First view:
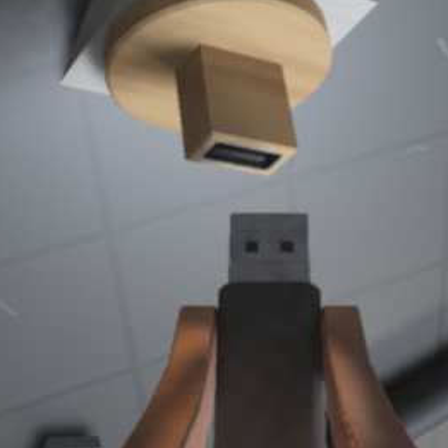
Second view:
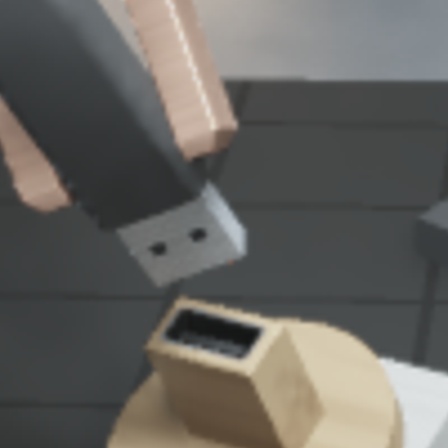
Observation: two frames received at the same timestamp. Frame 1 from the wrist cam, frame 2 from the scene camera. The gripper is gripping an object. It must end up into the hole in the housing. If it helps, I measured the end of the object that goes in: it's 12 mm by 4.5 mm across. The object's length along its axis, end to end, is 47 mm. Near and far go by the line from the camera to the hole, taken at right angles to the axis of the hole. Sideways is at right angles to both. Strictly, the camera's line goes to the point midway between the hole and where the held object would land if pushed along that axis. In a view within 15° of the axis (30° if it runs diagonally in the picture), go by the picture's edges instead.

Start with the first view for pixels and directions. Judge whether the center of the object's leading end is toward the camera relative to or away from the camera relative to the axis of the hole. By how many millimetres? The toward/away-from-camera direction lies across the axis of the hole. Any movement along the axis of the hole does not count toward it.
toward, 0.4 mm
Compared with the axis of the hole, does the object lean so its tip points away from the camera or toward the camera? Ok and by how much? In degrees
away, 1°
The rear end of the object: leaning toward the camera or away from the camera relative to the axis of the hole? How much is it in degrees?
toward, 1°
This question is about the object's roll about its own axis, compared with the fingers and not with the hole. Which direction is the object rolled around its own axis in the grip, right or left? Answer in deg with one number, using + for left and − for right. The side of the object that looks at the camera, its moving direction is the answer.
0
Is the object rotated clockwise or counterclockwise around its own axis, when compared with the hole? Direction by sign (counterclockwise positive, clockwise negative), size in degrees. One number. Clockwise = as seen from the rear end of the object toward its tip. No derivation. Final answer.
33
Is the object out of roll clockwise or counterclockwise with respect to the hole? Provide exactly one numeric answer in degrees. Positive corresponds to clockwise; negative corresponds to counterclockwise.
-33
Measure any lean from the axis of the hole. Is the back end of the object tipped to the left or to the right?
left
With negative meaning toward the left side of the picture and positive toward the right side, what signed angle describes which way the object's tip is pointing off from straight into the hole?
+9°
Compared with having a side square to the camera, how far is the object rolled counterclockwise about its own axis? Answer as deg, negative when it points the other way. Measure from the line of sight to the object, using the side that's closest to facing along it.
0
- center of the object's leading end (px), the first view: (269, 219)
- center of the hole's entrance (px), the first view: (242, 156)
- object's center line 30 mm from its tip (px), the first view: (269, 416)
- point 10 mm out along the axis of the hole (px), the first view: (251, 211)
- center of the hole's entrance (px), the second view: (213, 333)
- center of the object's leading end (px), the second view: (200, 259)
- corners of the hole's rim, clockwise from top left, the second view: (182, 308), (264, 329), (244, 359), (161, 338)
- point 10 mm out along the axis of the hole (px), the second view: (186, 279)
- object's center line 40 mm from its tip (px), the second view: (32, 26)
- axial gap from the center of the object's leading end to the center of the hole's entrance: 12.0 mm
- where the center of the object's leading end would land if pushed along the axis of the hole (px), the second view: (232, 325)
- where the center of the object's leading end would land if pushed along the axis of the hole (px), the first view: (258, 152)
